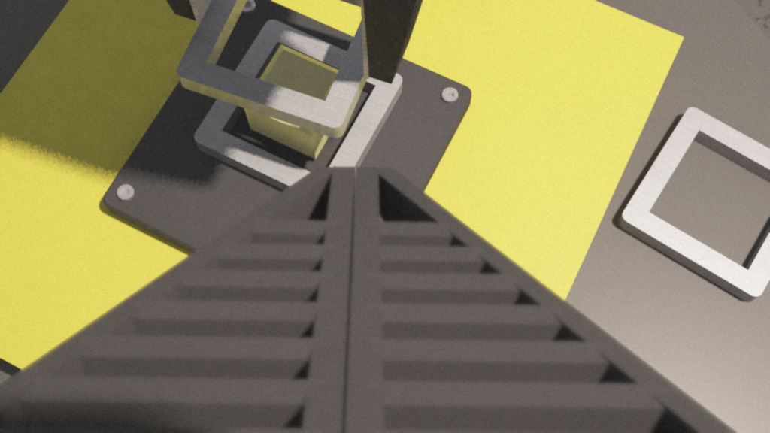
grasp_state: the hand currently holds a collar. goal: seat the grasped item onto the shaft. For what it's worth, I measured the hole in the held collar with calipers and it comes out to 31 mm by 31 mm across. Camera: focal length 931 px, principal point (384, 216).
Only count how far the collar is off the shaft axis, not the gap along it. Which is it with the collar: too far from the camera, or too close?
Too far from the camera, 6.2 mm.
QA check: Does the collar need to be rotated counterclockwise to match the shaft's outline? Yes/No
No
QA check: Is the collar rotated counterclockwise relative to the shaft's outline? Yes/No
Yes
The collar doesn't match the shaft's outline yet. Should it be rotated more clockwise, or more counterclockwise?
It should be rotated more clockwise.
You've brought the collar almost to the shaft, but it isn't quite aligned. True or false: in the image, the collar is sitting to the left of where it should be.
False
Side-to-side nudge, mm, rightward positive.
-1.2 mm
